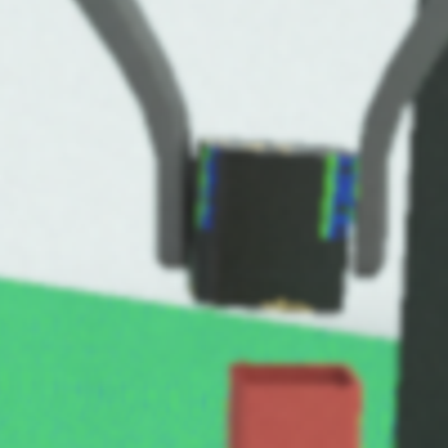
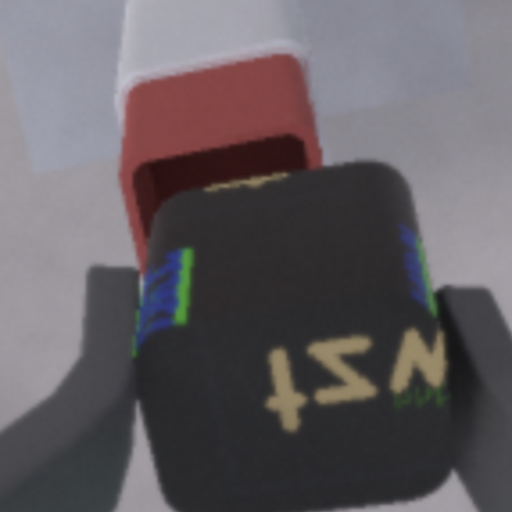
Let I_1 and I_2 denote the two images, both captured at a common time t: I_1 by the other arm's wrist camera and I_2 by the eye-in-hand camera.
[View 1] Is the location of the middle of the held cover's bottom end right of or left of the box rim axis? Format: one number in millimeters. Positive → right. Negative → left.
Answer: -5

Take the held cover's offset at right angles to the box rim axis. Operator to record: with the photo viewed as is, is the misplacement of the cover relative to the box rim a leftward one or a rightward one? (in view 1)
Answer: Leftward

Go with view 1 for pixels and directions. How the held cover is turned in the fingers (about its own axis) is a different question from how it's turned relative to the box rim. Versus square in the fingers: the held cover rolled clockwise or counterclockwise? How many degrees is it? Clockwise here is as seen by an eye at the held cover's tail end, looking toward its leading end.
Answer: counterclockwise, 16°

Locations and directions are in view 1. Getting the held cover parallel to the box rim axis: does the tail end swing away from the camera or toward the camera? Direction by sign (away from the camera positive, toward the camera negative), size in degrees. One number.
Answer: -2

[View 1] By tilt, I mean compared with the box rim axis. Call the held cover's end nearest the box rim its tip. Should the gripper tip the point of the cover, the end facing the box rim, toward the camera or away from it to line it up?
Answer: Away from it

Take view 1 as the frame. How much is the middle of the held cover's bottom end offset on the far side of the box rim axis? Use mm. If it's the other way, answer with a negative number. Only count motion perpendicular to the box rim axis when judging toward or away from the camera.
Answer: 1

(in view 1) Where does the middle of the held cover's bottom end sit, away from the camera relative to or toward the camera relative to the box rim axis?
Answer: away

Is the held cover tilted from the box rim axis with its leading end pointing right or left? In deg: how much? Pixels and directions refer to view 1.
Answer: left, 3°
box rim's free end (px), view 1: x=294, y=374
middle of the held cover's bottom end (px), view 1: x=263, y=300
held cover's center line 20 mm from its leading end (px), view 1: x=274, y=173
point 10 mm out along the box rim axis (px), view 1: x=297, y=311
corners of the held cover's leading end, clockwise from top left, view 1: x=183, y=284, x=328, y=293, x=348, y=317, x=192, y=307
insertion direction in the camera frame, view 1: [-0.03, 0.99, 0.16]
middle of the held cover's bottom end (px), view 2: x=288, y=270
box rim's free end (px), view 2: x=227, y=211
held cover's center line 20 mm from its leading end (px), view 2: x=293, y=386
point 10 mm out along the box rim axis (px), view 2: x=230, y=254
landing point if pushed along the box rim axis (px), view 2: x=281, y=220
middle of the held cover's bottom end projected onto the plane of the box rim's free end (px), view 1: x=260, y=370

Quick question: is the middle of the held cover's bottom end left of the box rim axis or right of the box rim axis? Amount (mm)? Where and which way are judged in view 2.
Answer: right, 5 mm

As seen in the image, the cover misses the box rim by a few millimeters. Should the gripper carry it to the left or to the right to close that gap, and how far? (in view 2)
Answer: To the left, 5 mm
